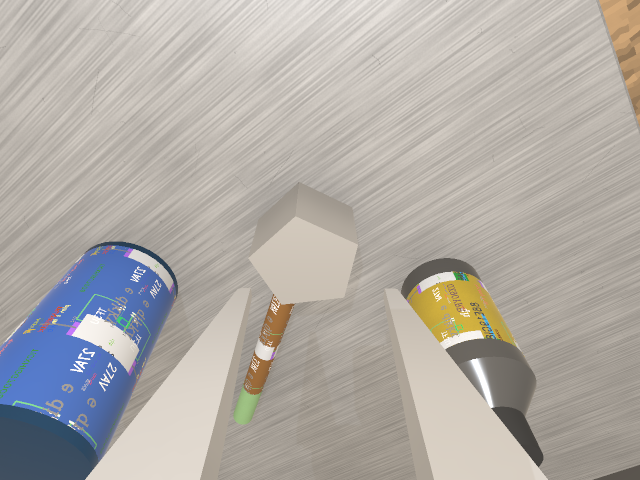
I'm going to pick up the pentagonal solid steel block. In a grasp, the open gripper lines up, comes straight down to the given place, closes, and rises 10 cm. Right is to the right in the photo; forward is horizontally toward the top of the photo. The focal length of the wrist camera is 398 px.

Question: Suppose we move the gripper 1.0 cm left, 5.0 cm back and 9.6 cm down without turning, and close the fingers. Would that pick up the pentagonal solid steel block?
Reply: No.
